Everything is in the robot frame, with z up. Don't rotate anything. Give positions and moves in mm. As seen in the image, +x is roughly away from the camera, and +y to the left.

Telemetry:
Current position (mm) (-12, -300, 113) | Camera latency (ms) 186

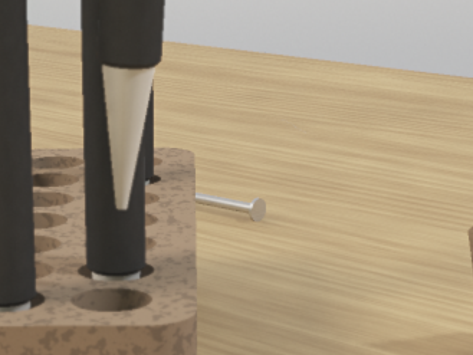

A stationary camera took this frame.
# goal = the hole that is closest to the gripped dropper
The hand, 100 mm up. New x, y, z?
(-12, -300, 213)
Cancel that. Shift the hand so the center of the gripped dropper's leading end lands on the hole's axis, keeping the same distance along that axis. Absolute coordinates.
(-17, -298, 113)
